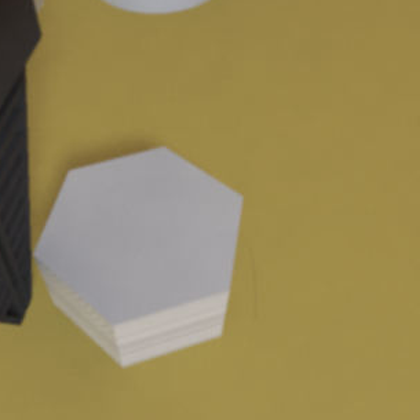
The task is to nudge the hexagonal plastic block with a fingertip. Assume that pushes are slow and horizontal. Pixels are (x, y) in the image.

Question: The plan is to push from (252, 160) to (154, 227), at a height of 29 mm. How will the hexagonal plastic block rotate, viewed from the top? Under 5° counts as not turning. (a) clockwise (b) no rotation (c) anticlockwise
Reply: b
